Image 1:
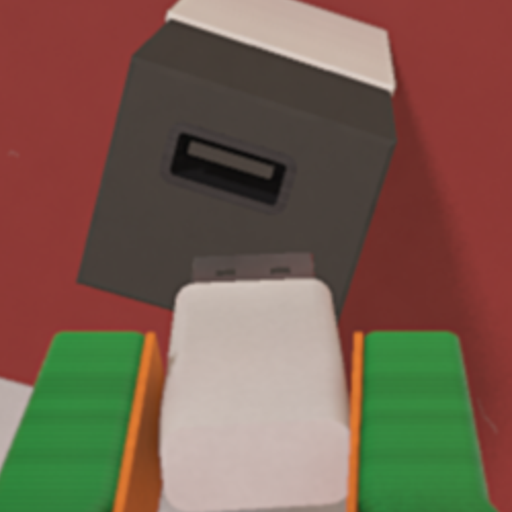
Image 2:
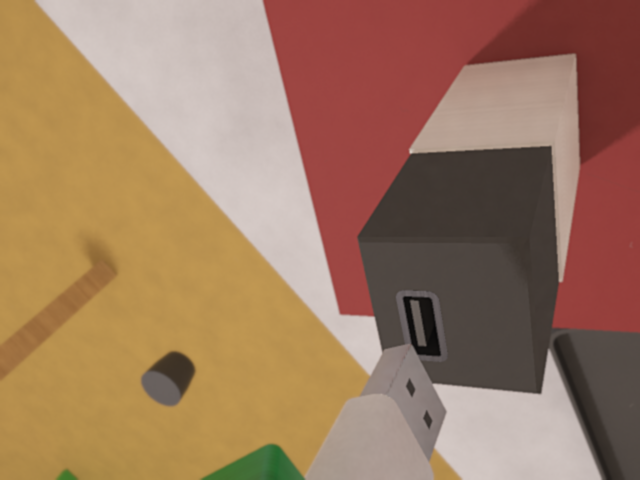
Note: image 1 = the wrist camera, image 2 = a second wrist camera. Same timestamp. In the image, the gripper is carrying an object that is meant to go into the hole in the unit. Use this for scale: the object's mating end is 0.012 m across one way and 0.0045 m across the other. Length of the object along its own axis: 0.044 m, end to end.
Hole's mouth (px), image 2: (422, 326)
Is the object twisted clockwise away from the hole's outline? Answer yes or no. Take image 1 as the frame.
No
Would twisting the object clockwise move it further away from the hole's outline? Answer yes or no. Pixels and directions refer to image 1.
No
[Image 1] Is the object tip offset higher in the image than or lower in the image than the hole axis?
Lower
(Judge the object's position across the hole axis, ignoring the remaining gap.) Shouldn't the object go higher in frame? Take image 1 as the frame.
Yes
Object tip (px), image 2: (415, 380)
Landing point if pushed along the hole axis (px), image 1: (265, 224)
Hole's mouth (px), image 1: (228, 169)
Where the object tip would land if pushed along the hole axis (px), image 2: (446, 300)
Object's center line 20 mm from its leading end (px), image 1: (255, 346)
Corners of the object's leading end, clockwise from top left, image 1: (193, 256), (312, 251), (313, 293), (196, 298)
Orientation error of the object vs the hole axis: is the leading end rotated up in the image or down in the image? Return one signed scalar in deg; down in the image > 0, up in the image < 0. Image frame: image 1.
-1.4
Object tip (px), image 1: (254, 275)
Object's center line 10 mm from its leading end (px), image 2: (395, 427)
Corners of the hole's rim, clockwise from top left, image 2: (402, 295), (432, 296), (441, 356), (413, 354)
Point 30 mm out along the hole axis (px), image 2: (367, 461)
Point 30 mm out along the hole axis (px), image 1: (200, 242)
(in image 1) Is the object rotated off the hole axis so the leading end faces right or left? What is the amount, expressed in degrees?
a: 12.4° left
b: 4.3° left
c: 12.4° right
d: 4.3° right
b
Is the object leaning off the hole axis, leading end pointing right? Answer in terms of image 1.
No
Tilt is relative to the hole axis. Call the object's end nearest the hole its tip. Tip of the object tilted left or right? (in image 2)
Right
